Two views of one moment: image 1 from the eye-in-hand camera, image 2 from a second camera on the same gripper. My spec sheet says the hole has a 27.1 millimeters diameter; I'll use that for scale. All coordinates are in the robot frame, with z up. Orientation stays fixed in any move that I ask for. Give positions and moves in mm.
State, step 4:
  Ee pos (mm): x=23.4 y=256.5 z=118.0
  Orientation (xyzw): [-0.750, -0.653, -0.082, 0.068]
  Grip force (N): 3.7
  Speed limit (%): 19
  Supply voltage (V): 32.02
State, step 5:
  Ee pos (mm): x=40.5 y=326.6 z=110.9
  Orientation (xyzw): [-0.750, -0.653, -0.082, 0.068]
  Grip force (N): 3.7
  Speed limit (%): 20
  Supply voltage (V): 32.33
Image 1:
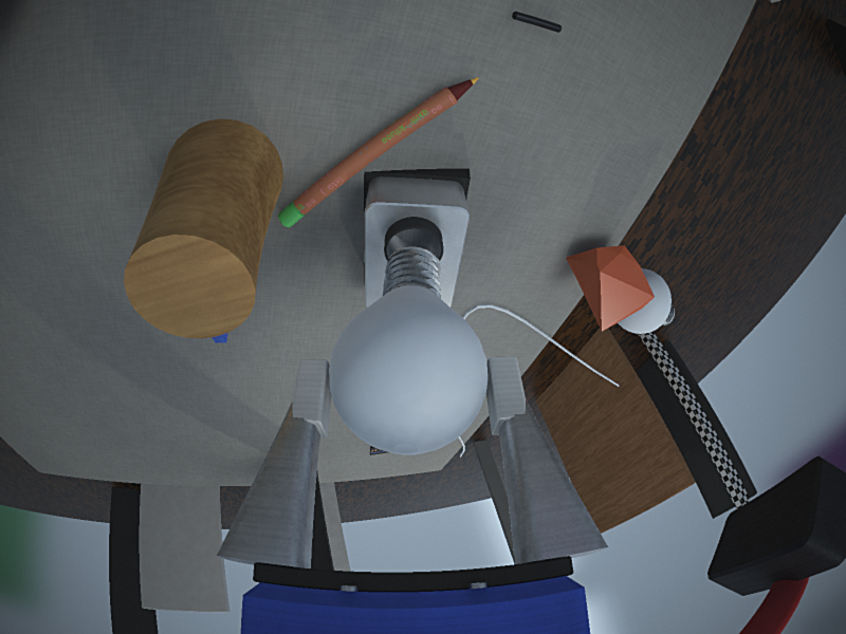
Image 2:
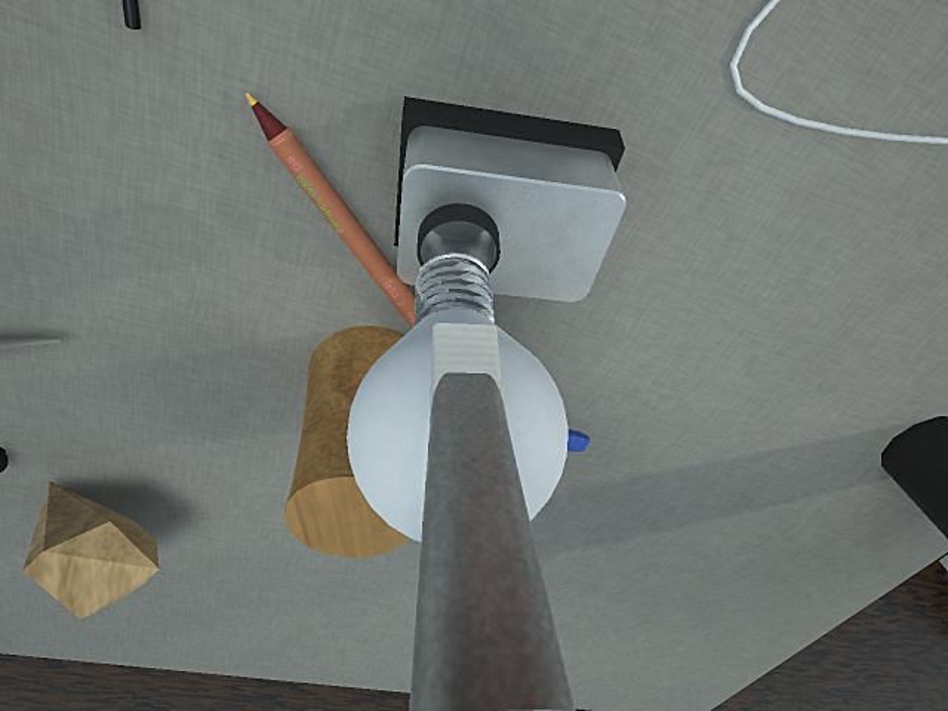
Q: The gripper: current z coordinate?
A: 110.9
